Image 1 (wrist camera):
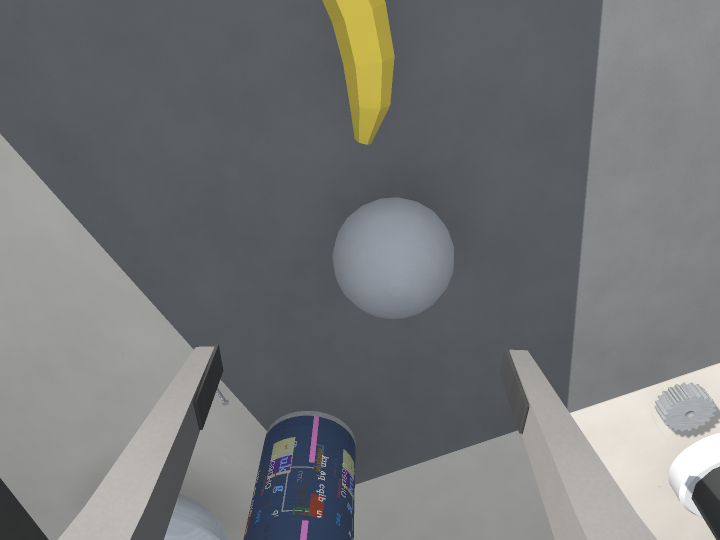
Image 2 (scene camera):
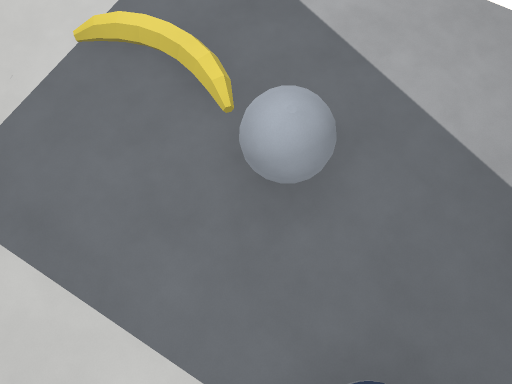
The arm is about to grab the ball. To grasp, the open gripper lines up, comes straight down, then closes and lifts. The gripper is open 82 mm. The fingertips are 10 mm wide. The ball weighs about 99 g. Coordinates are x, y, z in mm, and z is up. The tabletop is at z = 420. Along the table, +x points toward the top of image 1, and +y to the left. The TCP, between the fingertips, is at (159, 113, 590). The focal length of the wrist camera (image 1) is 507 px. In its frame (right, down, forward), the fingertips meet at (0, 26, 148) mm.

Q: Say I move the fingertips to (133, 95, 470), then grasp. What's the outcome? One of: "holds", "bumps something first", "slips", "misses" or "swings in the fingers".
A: slips
